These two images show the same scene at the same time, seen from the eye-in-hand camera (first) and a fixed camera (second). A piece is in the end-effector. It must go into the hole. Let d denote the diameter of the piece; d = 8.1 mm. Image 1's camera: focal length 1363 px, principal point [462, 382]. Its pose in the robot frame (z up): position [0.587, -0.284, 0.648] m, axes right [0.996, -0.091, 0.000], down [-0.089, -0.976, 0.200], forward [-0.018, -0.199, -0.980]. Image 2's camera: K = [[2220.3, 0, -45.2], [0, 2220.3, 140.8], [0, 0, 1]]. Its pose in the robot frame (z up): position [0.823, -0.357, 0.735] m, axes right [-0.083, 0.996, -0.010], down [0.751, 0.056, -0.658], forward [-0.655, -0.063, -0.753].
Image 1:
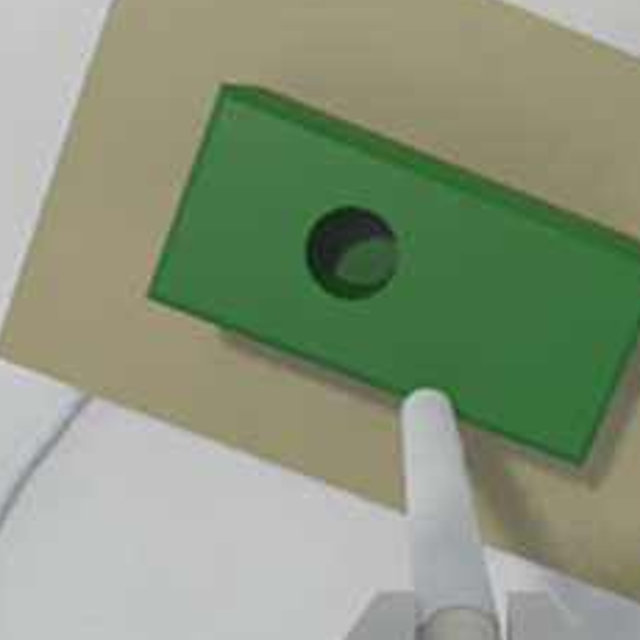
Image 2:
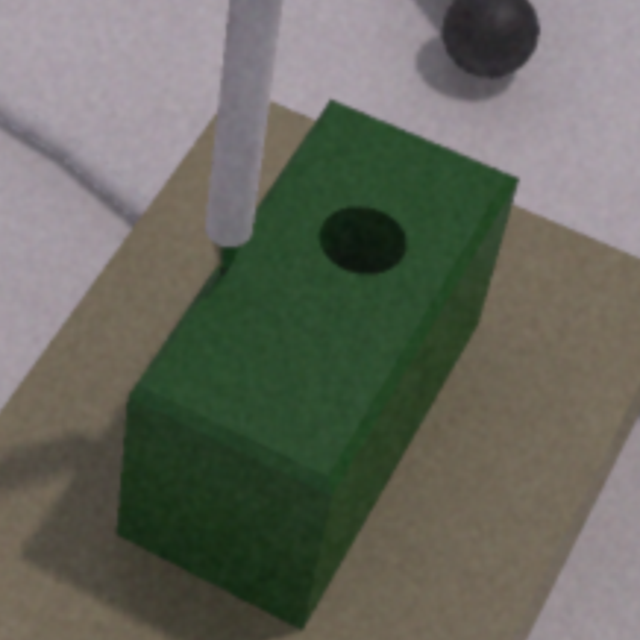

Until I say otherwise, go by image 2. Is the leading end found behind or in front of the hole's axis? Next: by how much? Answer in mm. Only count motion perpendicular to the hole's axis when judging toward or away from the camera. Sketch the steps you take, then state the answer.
Leading end at [223, 274], hole at [362, 240]
Gap along the axis ≈ 0.2 mm
Pushed straight in, it lands at [223, 274]
Its miss has a component of 58.0 px toward the viewer
Scale that way ≈ 4.32 px/mm
Offset = 58.0 / 4.32 = 13.4 mm
So: 13.4 mm in front

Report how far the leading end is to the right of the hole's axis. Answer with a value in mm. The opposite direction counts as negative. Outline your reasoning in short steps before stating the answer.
Leading end at [223, 274], hole at [362, 240]
Gap along the axis ≈ 0.2 mm
Pushed straight in, it lands at [223, 274]
Its miss has a component of 132.0 px to the left
Scale that way ≈ 5.61 px/mm
Offset = 132.0 / 5.61 = 23.5 mm
So: -23.5

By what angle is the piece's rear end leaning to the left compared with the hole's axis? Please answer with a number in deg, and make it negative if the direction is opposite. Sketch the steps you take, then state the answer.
Leading end at [223, 274]
50 mm back along its center line: [244, 98]
If it were straight, that would be at [247, 85]
The difference has a component of 1.0 px to the left
At about 6.22 px/mm, that's 1.0 / 6.22 = 0.2 mm
Its rear end leans asin(0.2 / 50) = 0° that way
So: 0

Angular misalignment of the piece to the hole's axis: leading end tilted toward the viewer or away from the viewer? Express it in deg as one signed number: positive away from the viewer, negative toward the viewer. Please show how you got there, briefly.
If it were straight, the piece would be seen about 38° from end-on
It's seen about 35° from end-on
Its rear end leans 38 - 35 = 3° toward the viewer, so its leading end points away from the viewer
So: 3
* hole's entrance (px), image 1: [351, 253]
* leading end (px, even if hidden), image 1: [424, 394]
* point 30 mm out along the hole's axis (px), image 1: [335, 275]
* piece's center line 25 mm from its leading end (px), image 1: [429, 429]
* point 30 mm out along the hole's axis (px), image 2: [385, 130]
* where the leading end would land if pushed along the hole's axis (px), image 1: [424, 394]
